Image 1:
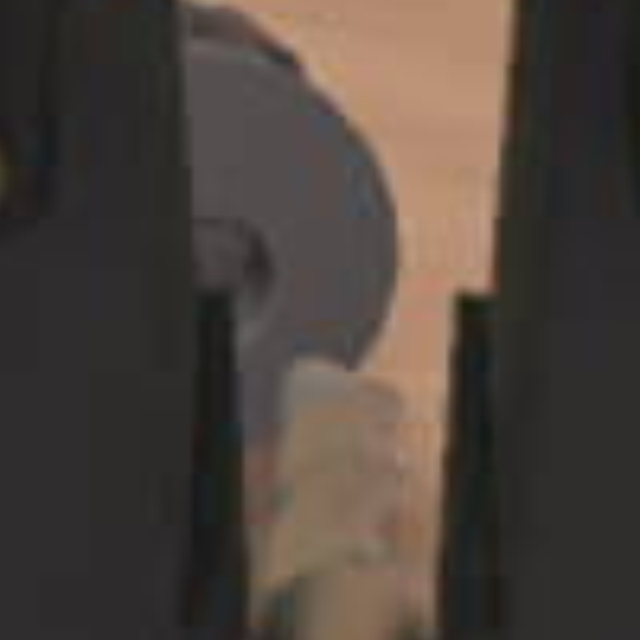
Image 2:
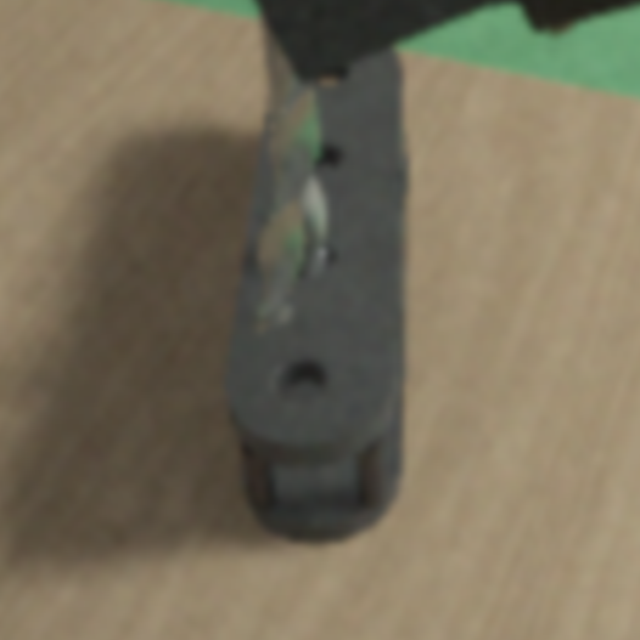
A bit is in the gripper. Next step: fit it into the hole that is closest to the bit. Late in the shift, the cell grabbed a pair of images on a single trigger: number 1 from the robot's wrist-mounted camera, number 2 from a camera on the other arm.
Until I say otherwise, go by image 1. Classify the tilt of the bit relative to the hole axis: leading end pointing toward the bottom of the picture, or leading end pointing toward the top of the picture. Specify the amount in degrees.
8° down
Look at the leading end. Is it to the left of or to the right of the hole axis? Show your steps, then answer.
Leading end at (343, 397), hole at (207, 287)
Gap along the axis ≈ 20.3 mm
Pushed straight in, it lands at (270, 304)
Its miss has a component of 62.5 px right
Scale that way ≈ 14.13 px/mm
Offset = 62.5 / 14.13 = 4.4 mm
Answer: Right
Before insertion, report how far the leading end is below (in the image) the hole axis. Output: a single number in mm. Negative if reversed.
1.8
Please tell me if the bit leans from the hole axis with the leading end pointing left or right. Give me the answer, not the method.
Right
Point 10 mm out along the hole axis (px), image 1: (238, 329)
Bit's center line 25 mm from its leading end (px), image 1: (342, 493)
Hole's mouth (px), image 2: (299, 379)
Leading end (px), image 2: (271, 320)
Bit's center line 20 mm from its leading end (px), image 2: (283, 220)
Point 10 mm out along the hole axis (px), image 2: (293, 342)
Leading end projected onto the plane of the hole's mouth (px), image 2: (282, 398)
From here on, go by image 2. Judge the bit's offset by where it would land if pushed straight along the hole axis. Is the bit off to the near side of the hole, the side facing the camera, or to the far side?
near
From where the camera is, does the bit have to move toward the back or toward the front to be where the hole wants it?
back
